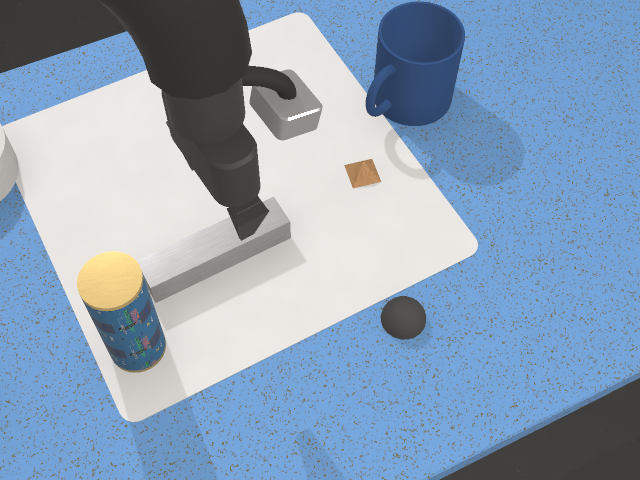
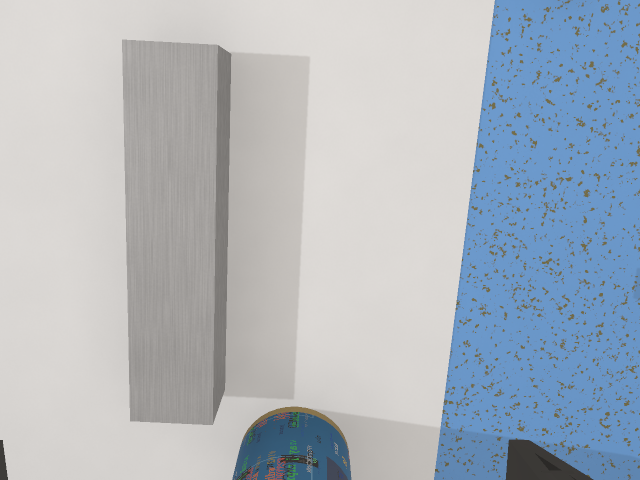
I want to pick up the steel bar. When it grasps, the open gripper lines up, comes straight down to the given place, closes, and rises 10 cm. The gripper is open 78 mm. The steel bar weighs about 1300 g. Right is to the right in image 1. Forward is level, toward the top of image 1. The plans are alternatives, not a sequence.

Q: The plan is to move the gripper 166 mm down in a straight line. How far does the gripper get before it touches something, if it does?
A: About 136 mm

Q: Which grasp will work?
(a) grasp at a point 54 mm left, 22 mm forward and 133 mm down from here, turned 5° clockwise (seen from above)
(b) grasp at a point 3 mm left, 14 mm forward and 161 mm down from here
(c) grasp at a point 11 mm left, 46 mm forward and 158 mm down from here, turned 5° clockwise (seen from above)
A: (c)

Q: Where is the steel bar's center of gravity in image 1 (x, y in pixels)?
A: [215, 248]
